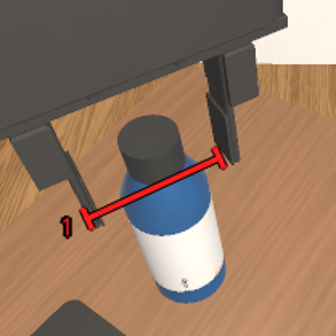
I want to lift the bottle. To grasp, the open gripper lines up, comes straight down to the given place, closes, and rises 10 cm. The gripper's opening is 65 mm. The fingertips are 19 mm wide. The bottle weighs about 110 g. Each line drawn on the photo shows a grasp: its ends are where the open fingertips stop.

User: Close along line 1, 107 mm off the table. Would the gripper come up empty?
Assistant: Yes
